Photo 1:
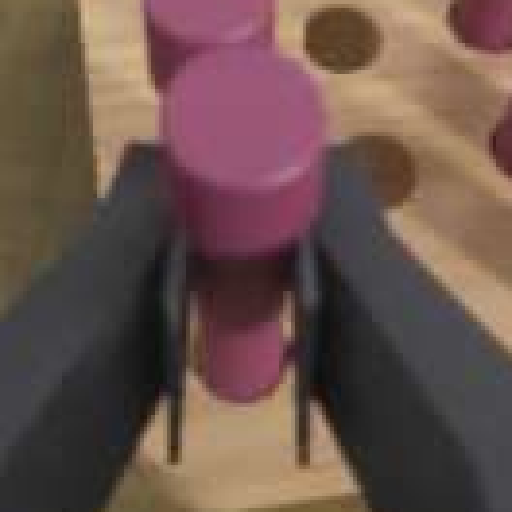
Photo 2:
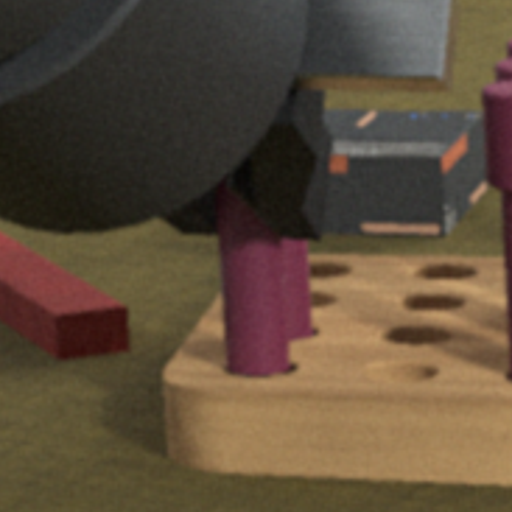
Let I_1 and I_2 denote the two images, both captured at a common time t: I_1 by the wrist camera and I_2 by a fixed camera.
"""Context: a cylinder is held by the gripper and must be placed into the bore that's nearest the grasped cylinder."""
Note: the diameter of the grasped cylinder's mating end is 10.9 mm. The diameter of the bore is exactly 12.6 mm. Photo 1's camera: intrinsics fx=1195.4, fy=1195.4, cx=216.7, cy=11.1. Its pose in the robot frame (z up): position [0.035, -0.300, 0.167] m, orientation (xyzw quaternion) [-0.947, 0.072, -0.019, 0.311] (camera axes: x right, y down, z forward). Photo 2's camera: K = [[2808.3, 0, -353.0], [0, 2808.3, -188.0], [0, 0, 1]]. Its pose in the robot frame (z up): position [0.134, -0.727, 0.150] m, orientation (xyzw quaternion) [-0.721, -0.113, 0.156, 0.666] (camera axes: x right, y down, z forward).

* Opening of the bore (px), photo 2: x=259, y=367
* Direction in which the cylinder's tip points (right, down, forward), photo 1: [0.01, 0.59, 0.81]
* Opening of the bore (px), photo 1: x=240, y=353
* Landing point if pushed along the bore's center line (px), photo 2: x=258, y=368
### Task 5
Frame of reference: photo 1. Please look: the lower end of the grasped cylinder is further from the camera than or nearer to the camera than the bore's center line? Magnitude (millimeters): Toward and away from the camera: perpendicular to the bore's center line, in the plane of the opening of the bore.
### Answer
Nearer, 0.7 mm
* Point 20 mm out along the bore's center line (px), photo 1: x=241, y=292
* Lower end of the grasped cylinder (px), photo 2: x=258, y=367
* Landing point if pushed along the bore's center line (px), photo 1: x=239, y=358
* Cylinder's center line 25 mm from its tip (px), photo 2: x=249, y=225
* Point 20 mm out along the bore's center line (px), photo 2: x=253, y=253
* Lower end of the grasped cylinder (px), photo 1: x=239, y=358
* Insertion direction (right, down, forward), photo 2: [0.07, 1.00, 0.06]
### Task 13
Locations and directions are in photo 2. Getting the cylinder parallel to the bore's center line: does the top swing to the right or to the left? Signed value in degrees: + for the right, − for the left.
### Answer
0.1
